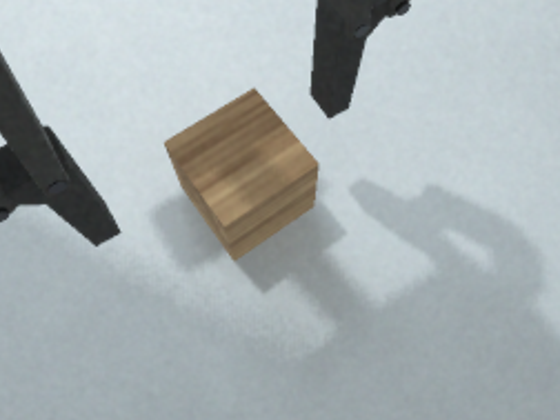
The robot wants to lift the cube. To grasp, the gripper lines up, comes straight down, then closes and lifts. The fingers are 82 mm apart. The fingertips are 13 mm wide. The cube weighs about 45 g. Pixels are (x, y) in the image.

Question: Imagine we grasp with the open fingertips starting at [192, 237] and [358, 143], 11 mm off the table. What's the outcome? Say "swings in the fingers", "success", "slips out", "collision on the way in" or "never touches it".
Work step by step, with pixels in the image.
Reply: Way in: clear.
The fingers overlap it by 31 mm from their tips.
Width at the pads: 42 mm
Once gripped, the pads press on it about 5° from head-on.
Weight: about 45 g
Center of mass: [244, 176], 8 mm horizontally from the middle of where it's gripped
The pads can hold that.
Answer: success
